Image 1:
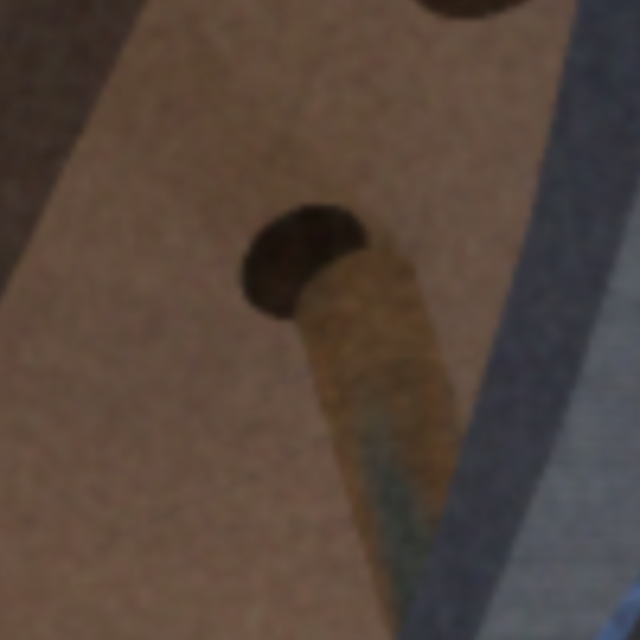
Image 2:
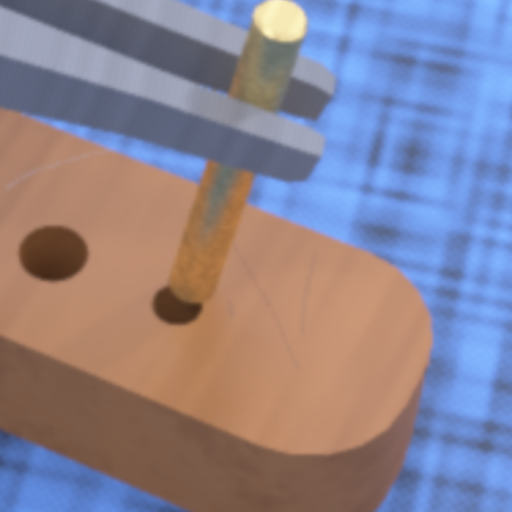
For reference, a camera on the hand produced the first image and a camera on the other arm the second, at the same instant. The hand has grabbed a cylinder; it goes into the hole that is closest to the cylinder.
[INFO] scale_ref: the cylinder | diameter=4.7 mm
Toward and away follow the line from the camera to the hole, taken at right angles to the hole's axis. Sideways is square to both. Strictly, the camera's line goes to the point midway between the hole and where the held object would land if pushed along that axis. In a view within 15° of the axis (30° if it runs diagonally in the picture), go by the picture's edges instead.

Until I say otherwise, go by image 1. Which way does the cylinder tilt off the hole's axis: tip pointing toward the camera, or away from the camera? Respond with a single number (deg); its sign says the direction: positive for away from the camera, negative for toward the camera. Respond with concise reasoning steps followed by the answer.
Tip at (353, 291)
10 mm back along its center line: (410, 474)
If it were straight, that would be at (410, 439)
The difference has a component of 33.7 px away from the camera
At about 20.91 px/mm, that's 33.7 / 20.91 = 1.6 mm
Its back end leans asin(1.6 / 10) = 9° that way, so its tip points toward the camera
Final answer: -9
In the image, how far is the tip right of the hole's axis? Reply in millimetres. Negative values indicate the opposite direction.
1.3
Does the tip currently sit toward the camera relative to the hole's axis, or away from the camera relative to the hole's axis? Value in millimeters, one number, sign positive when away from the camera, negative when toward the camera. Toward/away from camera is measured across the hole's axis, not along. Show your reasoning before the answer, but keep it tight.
Image 1: tip at (353, 291), hole at (304, 262)
Image 2: tip at (191, 286), hole at (177, 304)
Let g be the gap along the axis, d the offset away from image 1's camera, and s the offset to the right in image 1
s ≈ 1.3 mm
In image 1 it looks 1.9 mm out along the axis: 0.57 g + 0.82 d - 0.01 s = 1.9
In image 2 it looks 1.3 mm across the axis (right is positive): 0.92 d - 0.39 s = 1.3
Solving: g = 0.5 mm, d = 2.0 mm
Final answer: 2.0
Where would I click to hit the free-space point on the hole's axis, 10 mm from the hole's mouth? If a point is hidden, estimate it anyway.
(359, 409)
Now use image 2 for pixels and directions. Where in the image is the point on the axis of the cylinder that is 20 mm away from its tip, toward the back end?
(237, 150)
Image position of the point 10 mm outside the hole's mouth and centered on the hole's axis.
(180, 240)
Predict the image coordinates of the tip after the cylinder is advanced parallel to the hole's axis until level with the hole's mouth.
(191, 288)
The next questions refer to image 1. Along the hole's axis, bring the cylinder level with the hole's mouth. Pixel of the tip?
(351, 284)
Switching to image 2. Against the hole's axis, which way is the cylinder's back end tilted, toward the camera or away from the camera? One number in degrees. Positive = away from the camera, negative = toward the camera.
1
